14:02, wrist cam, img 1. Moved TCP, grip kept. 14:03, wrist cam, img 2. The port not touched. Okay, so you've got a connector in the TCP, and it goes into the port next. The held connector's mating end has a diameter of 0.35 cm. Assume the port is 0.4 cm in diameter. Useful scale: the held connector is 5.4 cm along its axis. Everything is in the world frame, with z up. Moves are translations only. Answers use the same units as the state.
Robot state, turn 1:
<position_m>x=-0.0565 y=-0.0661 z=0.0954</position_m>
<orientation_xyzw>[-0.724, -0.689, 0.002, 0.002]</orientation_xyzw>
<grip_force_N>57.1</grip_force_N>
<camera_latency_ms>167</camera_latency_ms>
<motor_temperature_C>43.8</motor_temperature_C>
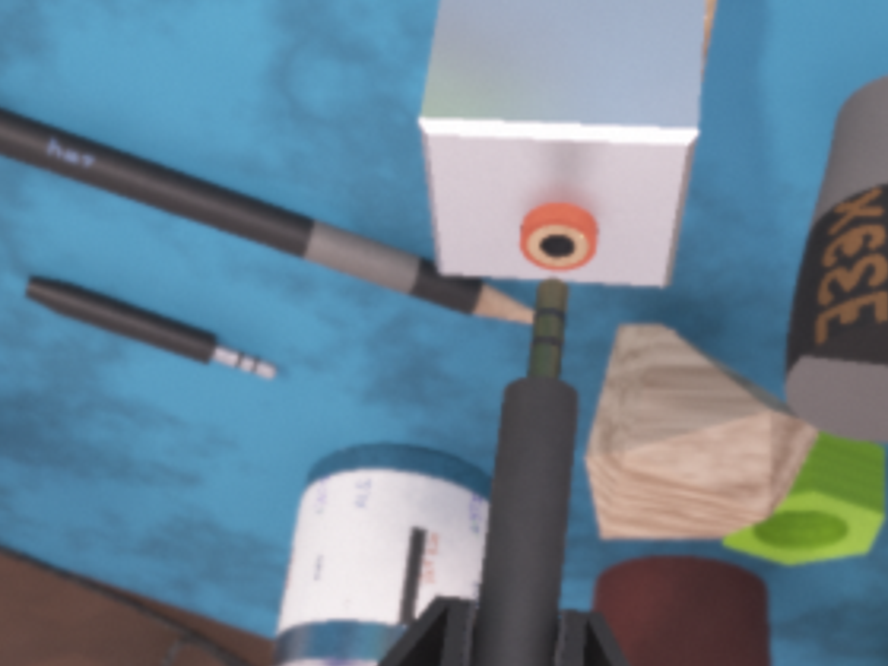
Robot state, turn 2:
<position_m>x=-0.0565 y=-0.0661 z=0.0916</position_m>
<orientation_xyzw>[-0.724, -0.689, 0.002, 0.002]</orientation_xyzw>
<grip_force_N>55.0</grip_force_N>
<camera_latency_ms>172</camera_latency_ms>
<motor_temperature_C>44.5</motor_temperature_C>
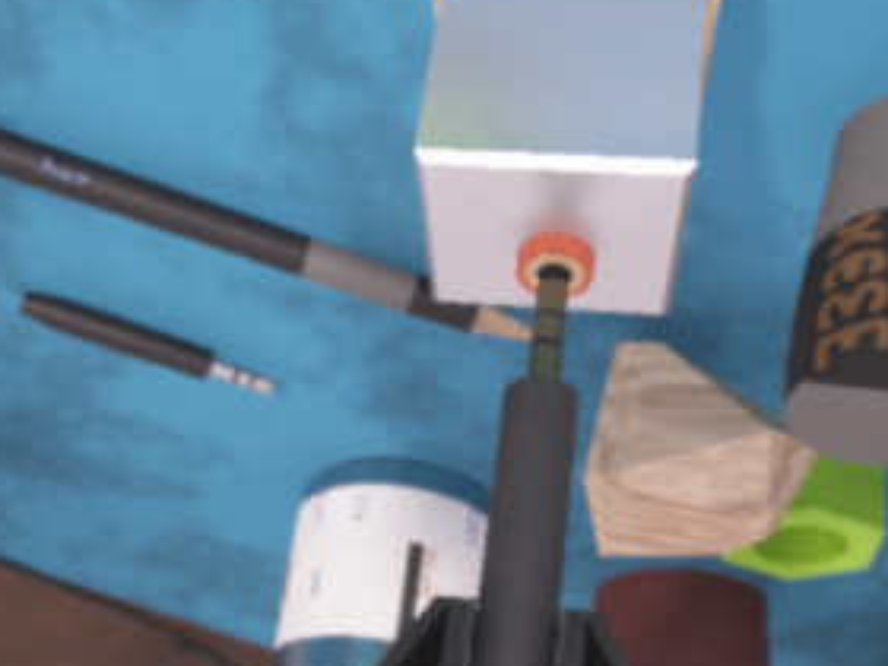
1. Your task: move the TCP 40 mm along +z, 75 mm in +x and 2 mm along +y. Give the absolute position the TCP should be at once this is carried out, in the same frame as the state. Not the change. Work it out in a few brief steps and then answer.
Now at x=-0.0565 y=-0.0661 z=0.0916
Move by x=0.0750 y=0.0020 z=0.0400
x: -0.0565 + 0.0750 = 0.0185
y: -0.0661 + 0.0020 = -0.0641
z: 0.0916 + 0.0400 = 0.1316
So: x=0.0185 y=-0.0641 z=0.1316

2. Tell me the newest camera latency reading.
172 ms

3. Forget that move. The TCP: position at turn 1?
x=-0.0565 y=-0.0661 z=0.0954
